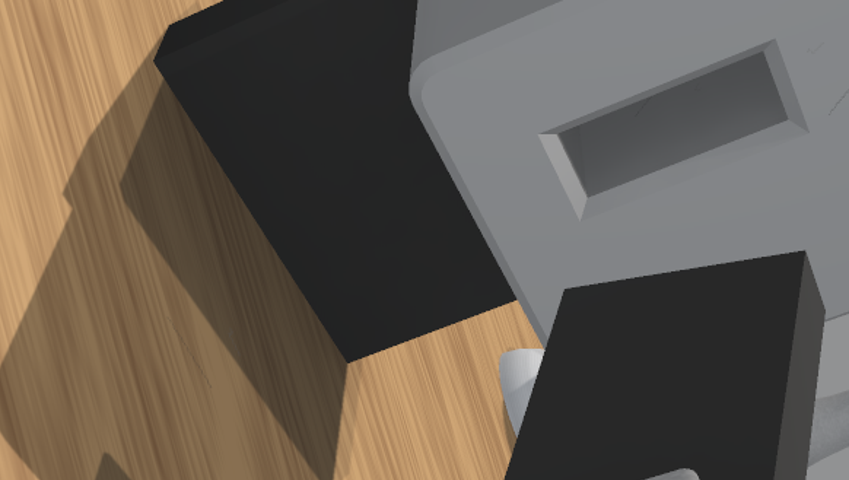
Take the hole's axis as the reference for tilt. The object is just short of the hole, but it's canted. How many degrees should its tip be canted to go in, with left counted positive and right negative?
+15°

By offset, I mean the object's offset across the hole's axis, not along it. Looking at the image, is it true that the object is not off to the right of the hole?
Yes

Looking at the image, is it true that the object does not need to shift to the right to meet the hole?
No

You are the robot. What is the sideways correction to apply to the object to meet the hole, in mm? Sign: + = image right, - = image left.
+1.6 mm

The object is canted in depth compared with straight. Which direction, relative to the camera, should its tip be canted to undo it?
Away from the camera

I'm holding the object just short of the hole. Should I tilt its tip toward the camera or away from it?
Away from the camera.

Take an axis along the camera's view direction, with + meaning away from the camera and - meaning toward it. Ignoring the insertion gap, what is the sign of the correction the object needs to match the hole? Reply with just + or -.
+

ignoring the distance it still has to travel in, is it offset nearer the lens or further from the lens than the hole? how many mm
nearer the lens, 5.1 mm

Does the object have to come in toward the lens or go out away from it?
out

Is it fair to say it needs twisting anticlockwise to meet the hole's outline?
Yes

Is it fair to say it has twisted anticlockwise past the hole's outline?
No
